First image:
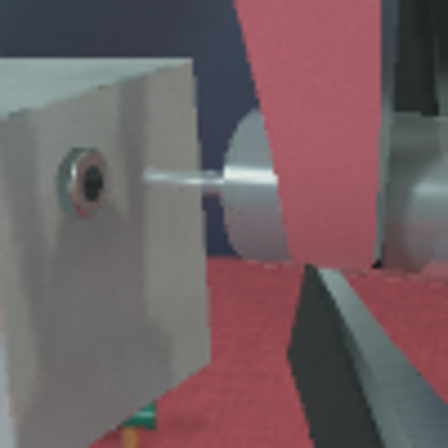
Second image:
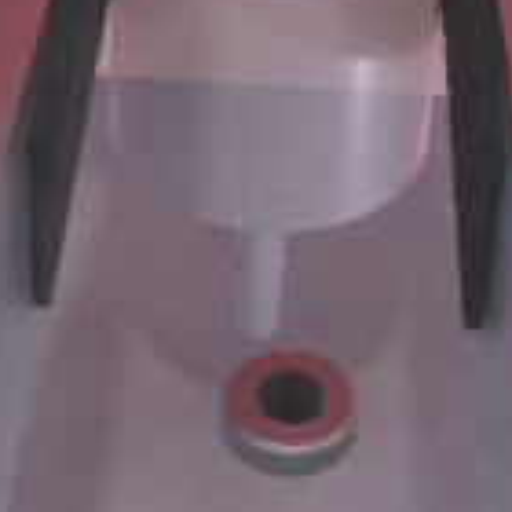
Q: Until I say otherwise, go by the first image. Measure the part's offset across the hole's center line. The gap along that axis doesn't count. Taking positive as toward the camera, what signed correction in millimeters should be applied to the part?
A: +2.8 mm
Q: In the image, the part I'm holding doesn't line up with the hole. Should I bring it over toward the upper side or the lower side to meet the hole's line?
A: lower
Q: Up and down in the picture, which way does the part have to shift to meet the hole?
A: Down
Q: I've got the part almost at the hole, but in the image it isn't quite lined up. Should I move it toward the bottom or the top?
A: bottom
